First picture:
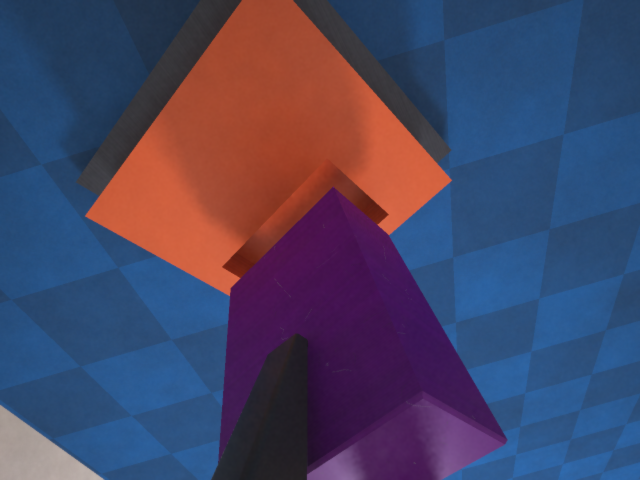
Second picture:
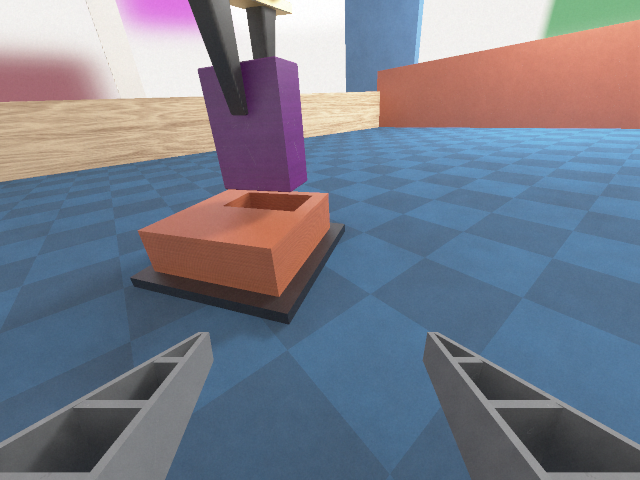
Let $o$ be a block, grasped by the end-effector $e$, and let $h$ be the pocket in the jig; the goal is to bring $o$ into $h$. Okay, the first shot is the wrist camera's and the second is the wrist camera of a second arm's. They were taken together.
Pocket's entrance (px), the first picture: x=304, y=241
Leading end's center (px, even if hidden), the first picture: x=308, y=260
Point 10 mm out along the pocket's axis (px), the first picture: x=307, y=255
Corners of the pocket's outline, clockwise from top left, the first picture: x=327, y=158, x=389, y=214, x=287, y=305, x=221, y=267
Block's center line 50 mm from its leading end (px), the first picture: x=333, y=376
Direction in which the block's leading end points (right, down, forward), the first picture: [-0.14, -0.55, 0.82]
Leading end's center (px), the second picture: x=267, y=185
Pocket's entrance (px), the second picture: x=268, y=200
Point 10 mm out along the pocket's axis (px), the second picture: x=266, y=188
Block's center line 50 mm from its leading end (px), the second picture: x=255, y=112
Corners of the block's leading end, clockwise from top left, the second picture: x=226, y=189, x=248, y=179, x=306, y=181, x=290, y=192
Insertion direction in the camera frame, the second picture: [0.07, 0.90, 0.44]
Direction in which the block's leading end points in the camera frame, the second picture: [0.07, 0.90, 0.44]
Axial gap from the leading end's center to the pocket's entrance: 12 mm
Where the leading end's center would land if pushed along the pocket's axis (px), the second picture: x=269, y=200
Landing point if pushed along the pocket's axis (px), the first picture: x=304, y=242
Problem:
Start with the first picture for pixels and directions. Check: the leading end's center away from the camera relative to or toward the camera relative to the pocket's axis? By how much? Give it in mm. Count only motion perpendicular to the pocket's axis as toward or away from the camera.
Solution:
Away, 1 mm
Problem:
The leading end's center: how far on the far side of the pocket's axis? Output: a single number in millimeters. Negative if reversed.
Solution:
1
